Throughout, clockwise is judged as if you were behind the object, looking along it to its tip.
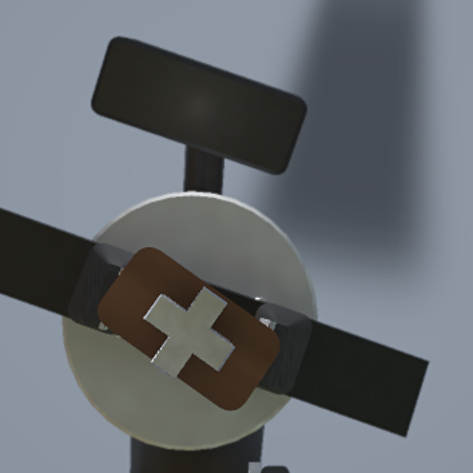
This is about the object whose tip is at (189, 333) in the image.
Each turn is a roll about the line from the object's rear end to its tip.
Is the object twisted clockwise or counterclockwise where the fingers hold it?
counterclockwise

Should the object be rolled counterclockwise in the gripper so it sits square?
no
